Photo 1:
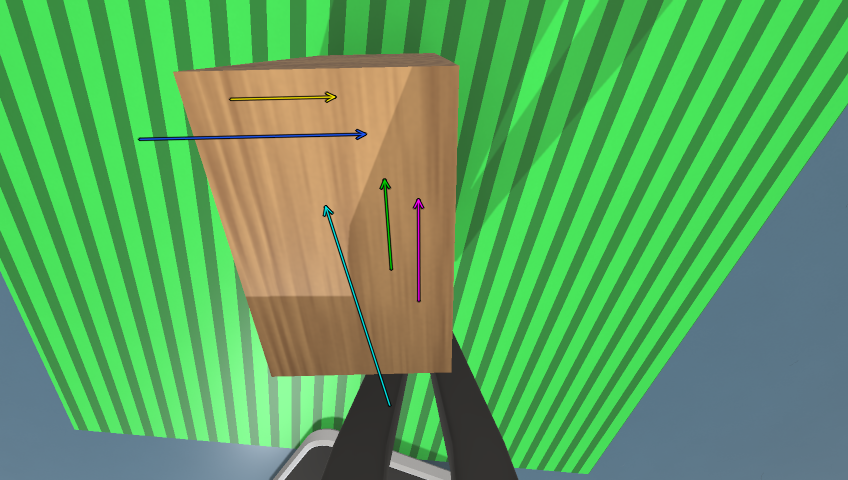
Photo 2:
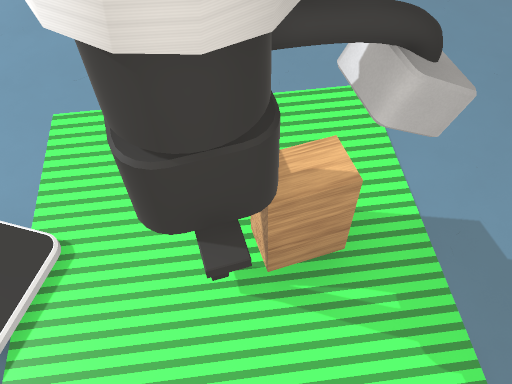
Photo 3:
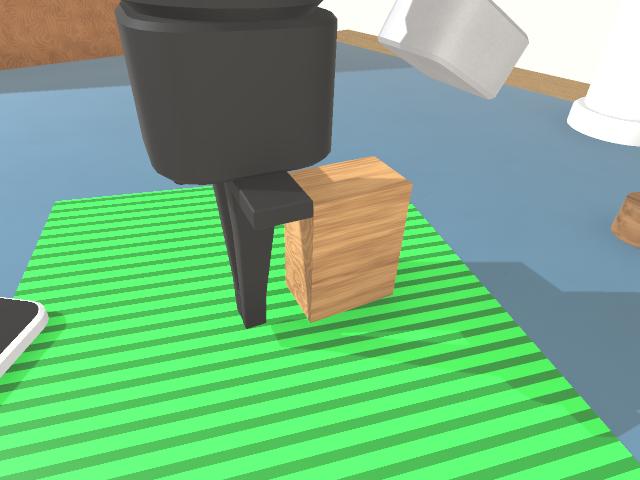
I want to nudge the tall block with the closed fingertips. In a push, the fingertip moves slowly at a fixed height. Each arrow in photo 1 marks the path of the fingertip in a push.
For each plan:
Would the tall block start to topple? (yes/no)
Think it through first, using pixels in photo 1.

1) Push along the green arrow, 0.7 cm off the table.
Center of mass: [370, 179]
Path: [391, 269] to [384, 180]
The push is 0.7 cm up, and the edge of the base is 2.3 cm past the center of mass.
Tipping takes table friction over about 3.3, and most tables have less.
Answer: no
